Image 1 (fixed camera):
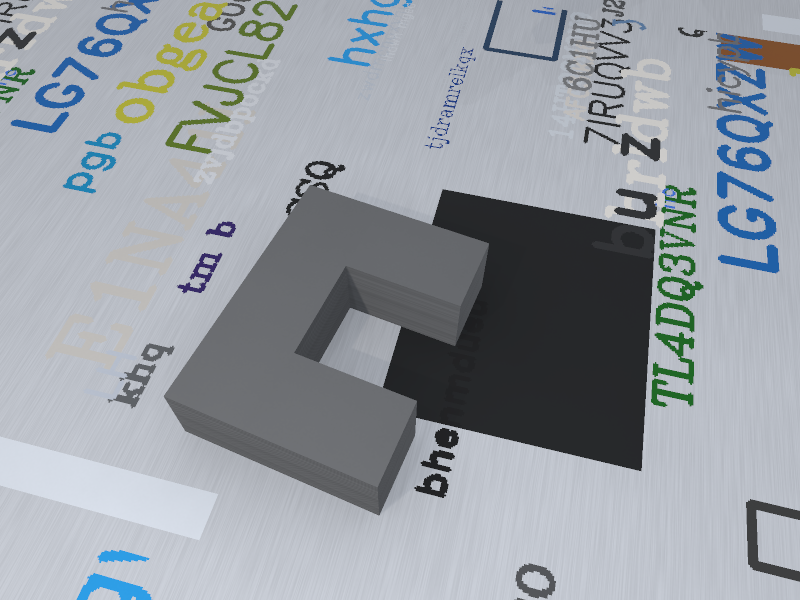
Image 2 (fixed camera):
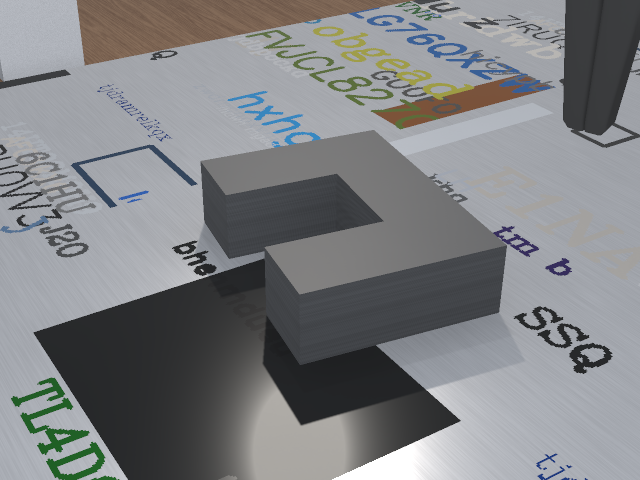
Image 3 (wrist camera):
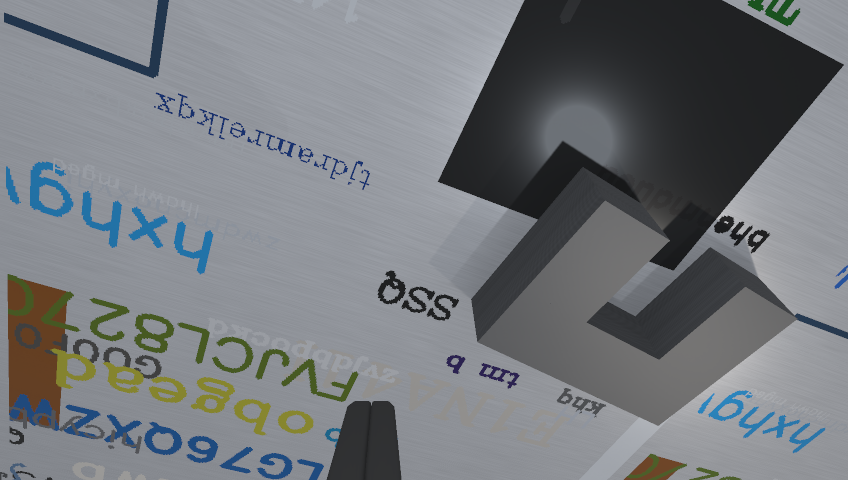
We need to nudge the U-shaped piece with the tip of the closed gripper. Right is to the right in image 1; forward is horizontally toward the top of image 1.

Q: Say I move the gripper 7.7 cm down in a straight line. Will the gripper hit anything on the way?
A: No
